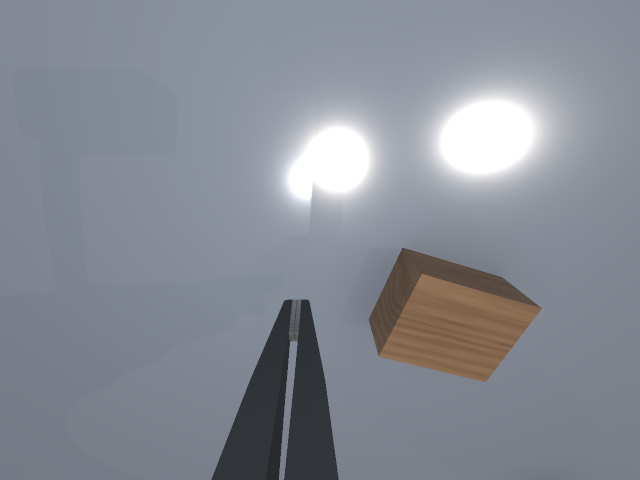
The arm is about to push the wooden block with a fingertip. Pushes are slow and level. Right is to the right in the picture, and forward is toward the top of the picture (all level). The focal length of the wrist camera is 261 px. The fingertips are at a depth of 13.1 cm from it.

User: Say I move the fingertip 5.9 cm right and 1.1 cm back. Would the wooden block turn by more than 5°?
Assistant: No
